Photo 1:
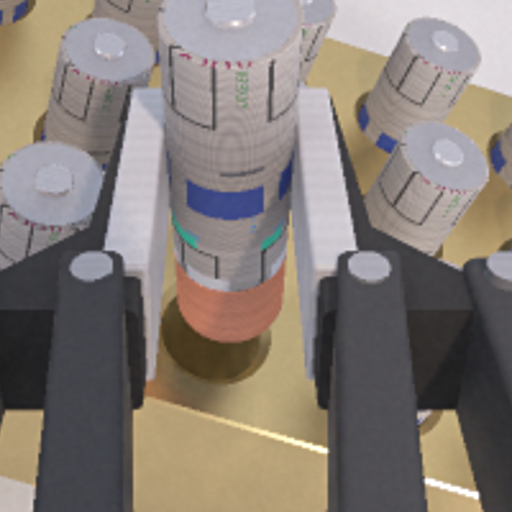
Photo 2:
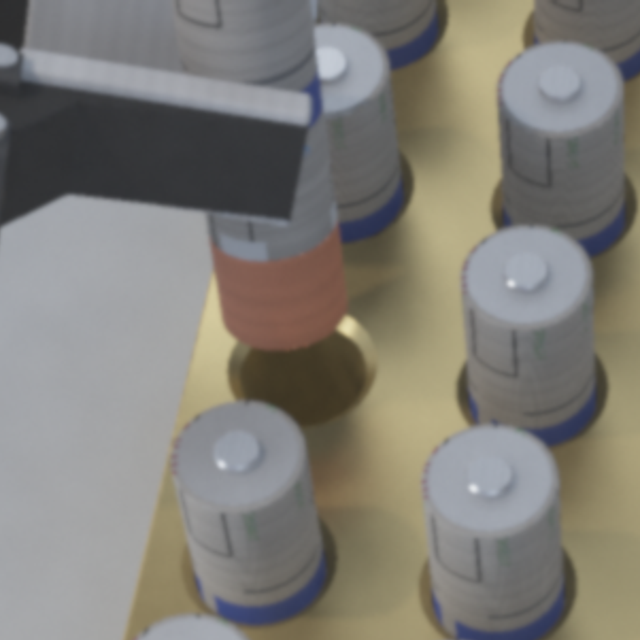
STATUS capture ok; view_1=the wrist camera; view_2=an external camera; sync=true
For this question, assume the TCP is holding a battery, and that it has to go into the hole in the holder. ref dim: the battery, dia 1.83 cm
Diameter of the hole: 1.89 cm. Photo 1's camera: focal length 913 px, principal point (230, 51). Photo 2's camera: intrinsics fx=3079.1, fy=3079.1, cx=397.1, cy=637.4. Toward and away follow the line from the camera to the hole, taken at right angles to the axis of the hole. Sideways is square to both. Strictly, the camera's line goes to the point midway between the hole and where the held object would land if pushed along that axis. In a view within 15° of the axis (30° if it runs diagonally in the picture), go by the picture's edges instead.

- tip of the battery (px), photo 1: (230, 294)
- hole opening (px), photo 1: (213, 327)
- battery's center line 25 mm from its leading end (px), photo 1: (230, 208)
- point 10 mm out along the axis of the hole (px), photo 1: (227, 298)
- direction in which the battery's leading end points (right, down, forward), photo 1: [0.00, 0.72, 0.69]
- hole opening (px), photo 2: (302, 367)
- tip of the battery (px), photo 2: (284, 312)
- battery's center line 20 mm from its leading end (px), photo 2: (268, 198)
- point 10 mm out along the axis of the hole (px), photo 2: (295, 326)
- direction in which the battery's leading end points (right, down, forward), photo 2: [0.09, 0.72, 0.69]
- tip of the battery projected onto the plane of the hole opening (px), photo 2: (293, 366)
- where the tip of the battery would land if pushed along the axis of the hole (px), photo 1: (211, 332)

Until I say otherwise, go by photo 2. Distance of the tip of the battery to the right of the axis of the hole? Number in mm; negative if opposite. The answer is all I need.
-1

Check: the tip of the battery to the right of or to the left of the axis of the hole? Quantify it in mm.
left, 1 mm

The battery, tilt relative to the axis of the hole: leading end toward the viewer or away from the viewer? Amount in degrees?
toward, 15°

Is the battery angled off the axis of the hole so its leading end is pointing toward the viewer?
yes
